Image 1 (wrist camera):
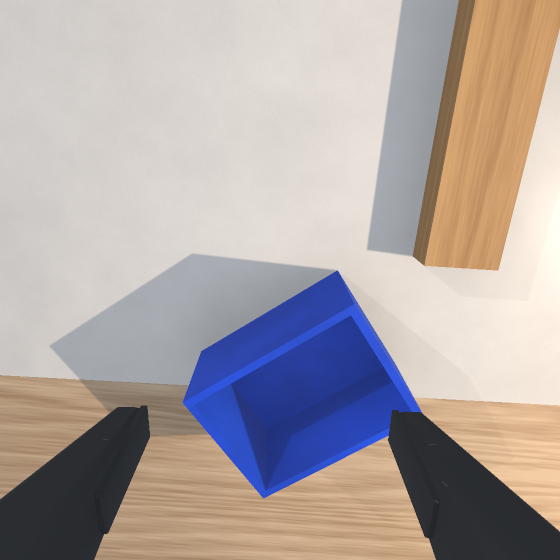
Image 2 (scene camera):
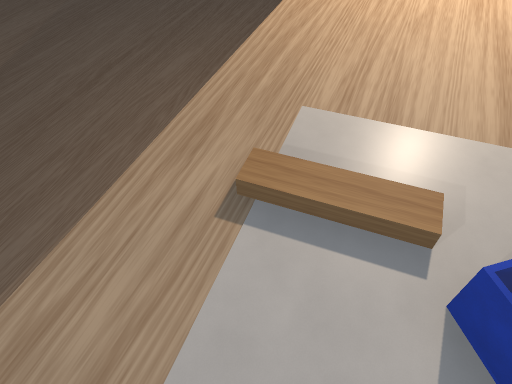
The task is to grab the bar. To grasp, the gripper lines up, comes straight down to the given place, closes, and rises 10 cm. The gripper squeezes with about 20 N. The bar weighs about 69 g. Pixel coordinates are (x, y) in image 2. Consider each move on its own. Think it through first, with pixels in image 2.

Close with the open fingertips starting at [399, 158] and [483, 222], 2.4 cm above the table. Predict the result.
Way in: clear.
Between the pads: nothing. They close 0.5 cm short of it.
Answer: The fingers miss it, and close on air.

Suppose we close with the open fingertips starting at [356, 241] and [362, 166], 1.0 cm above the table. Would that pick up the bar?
Way in: clear.
The fingers overlap it by 0.8 cm from their tips.
Width at the pads: 4.0 cm
Once gripped, the pads press on it about 5° from head-on.
Weight: about 69 g
Center of mass: [335, 193], 2.0 cm horizontally from the middle of where it's gripped
The pads can hold that.
Answer: Yes.

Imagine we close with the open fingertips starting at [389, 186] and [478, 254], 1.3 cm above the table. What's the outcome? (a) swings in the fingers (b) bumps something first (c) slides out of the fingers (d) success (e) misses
Way in: a finger hits the bar at [389, 180].
Answer: b

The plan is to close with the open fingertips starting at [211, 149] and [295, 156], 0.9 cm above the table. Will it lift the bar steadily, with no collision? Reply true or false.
Way in: clear.
The fingers overlap it by 1.0 cm from their tips.
They only catch its edge, so the first finger pushes it aside.
Answer: false

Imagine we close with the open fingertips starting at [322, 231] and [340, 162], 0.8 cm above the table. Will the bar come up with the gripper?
Way in: clear.
The fingers overlap it by 1.1 cm from their tips.
Width at the pads: 3.9 cm
Once gripped, the pads press on it head-on.
Weight: about 69 g
Center of mass: [335, 193], 0.2 cm horizontally from the middle of where it's gripped
The pads can hold that.
Answer: Yes.

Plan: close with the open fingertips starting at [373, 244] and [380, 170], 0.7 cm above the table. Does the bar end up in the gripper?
Way in: clear.
The fingers overlap it by 1.2 cm from their tips.
Width at the pads: 3.9 cm
Once gripped, the pads press on it head-on.
Weight: about 69 g
Center of mass: [335, 193], 3.3 cm horizontally from the middle of where it's gripped
The pads can hold that.
Answer: Yes.

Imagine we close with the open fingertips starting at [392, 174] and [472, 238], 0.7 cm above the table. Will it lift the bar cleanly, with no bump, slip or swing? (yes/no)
Way in: clear.
The fingers overlap it by 1.2 cm from their tips.
They meet a corner or a slope.
That's too steep for friction to hold.
Answer: no

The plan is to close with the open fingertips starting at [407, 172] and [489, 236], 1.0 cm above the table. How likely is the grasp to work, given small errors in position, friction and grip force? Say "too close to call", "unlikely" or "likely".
Way in: clear.
The fingers overlap it by 0.9 cm from their tips.
They only catch its edge, so the first finger pushes it aside.
Answer: unlikely
